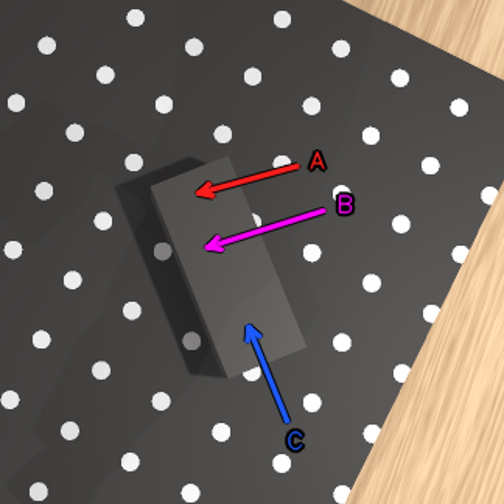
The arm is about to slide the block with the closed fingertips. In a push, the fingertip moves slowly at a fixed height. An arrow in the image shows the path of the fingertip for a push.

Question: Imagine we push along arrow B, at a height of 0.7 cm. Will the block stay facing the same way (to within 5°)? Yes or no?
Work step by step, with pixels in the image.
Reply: The push goes from (323, 210) to (207, 247).
In the image, it goes mostly left.
The center of mass is at (225, 269).
The push's line passes above the center of mass.
Pushing left, above the center of mass, turns it counterclockwise.
Answer: No
